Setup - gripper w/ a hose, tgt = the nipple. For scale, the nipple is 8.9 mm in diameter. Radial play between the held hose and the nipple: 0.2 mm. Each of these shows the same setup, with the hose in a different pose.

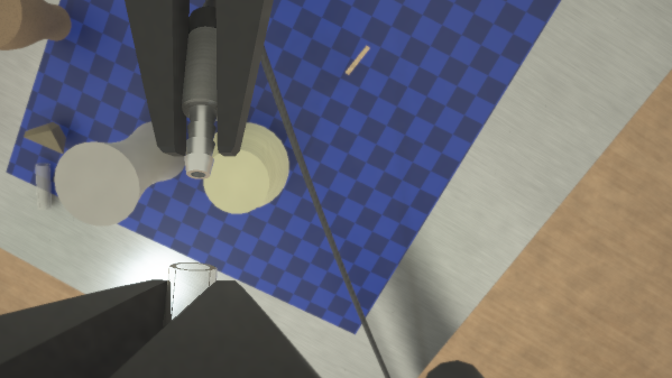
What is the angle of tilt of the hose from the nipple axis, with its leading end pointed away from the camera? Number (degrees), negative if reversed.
0

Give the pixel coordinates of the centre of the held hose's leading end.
[193, 266]

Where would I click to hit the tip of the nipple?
[198, 174]

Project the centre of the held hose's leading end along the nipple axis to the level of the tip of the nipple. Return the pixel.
[200, 172]

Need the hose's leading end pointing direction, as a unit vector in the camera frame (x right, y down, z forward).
[0.01, -0.93, 0.36]

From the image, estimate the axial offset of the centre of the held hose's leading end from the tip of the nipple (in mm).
27.7 mm

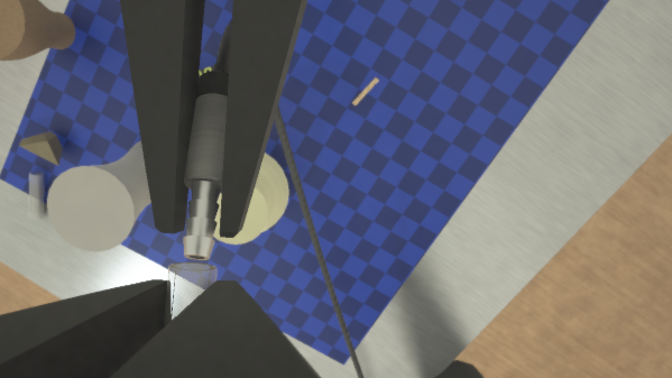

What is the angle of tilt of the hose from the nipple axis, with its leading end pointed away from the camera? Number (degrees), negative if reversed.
1

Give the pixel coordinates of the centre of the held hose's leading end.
[193, 266]

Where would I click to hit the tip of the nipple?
[196, 257]

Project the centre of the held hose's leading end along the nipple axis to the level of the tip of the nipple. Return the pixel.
[194, 255]

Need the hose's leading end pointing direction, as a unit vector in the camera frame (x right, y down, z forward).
[0.01, -0.93, 0.36]

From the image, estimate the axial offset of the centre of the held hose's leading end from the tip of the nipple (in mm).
3.1 mm
